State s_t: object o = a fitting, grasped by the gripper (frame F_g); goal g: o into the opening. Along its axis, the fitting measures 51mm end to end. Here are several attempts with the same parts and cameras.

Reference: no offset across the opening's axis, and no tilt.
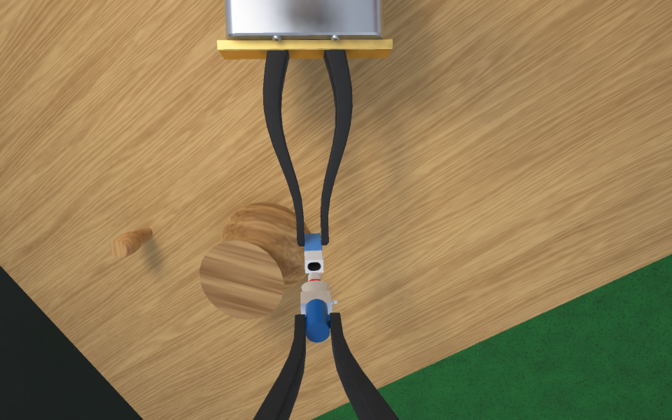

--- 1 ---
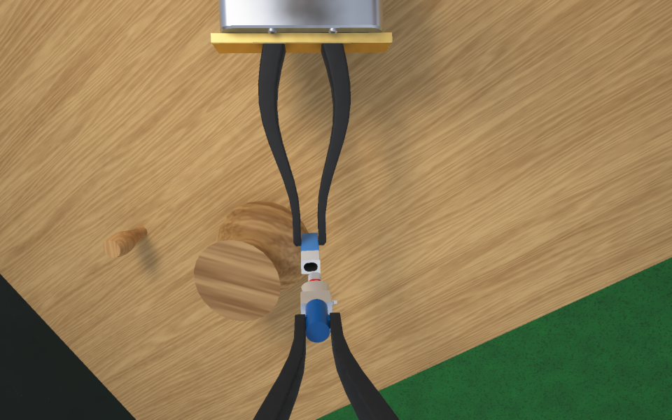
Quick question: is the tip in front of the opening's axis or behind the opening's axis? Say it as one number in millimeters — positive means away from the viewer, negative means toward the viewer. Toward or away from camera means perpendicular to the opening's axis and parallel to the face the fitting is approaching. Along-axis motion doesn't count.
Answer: 3.1
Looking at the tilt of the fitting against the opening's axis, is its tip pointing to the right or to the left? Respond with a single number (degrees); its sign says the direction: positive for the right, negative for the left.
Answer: 0
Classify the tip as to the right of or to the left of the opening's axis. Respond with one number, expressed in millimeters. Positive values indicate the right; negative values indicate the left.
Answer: 1.9
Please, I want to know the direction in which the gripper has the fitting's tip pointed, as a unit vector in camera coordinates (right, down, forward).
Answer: [-0.08, -0.31, 0.95]

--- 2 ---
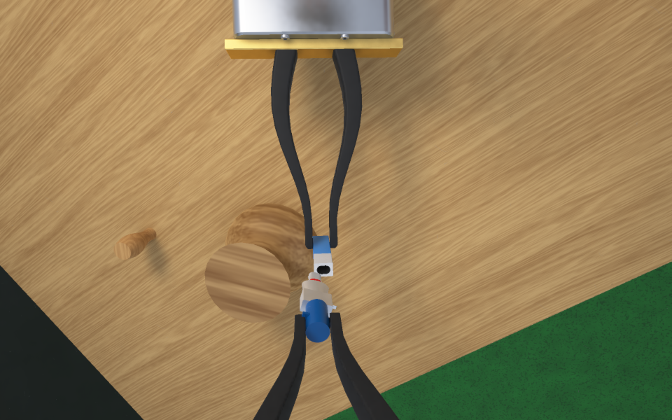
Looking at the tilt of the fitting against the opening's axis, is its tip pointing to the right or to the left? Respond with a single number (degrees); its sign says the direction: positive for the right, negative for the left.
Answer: 0
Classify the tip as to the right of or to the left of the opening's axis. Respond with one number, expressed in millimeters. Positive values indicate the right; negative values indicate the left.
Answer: -5.1
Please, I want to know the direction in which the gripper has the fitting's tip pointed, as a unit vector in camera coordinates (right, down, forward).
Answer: [-0.08, -0.31, 0.95]

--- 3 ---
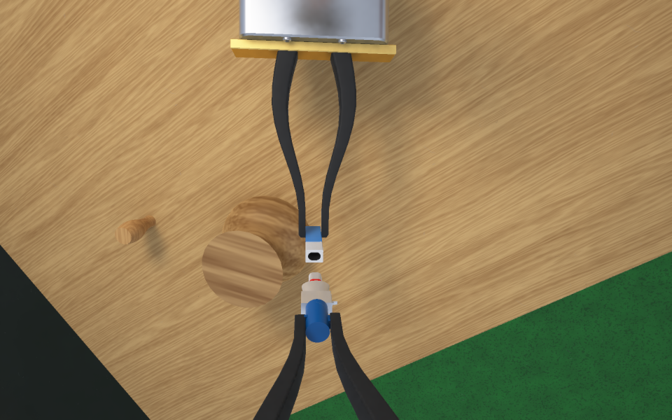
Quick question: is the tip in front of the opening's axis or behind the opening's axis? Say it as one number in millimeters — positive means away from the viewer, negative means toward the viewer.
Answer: -0.1
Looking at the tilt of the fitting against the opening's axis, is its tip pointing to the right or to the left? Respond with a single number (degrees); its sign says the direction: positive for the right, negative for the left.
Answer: 0
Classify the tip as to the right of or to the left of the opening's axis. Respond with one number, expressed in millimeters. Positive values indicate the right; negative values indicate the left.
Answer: -0.2
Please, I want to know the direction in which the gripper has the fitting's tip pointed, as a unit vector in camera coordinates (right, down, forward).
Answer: [-0.07, -0.31, 0.95]

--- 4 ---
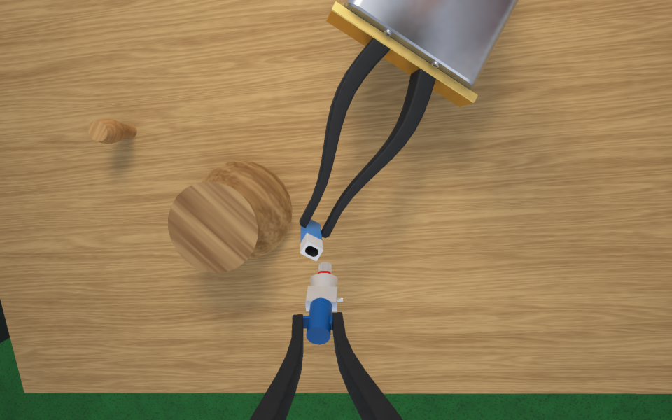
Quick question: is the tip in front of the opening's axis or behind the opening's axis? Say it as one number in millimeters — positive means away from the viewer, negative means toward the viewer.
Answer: 5.0
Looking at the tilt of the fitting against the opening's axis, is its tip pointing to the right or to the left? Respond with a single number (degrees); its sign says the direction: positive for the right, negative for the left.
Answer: 7
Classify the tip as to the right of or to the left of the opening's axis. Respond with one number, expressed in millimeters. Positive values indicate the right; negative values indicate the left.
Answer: 6.6
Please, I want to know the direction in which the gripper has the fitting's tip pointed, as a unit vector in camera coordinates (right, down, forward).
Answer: [0.03, -0.46, 0.89]

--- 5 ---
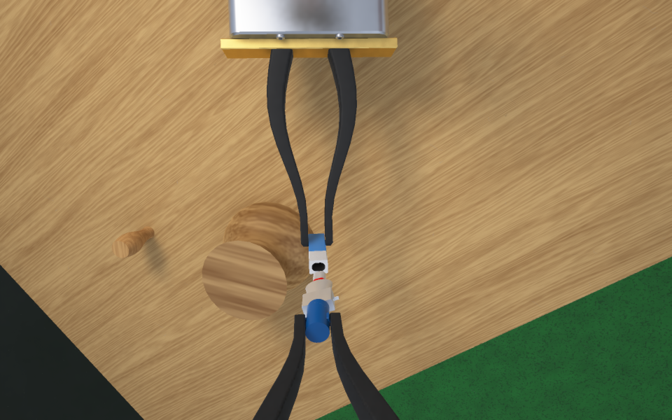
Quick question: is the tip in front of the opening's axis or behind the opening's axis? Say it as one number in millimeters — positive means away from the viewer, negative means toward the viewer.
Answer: 0.0
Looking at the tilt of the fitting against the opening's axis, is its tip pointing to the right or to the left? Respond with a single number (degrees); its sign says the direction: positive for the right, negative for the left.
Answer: 3
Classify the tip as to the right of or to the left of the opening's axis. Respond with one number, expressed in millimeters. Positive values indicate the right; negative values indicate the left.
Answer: 0.2
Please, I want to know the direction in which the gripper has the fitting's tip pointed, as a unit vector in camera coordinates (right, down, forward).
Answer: [-0.02, -0.33, 0.95]

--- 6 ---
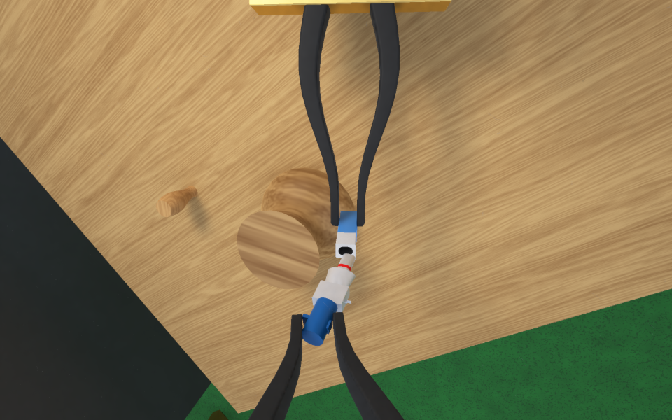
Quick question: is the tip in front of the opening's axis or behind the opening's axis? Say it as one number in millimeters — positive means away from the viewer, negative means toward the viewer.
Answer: 0.8
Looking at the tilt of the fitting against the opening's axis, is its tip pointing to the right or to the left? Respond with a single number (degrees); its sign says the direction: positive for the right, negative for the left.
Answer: 15
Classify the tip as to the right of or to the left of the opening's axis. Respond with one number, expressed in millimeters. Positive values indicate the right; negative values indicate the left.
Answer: 2.3
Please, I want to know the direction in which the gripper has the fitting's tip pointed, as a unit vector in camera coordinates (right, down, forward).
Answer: [0.34, -0.60, 0.73]
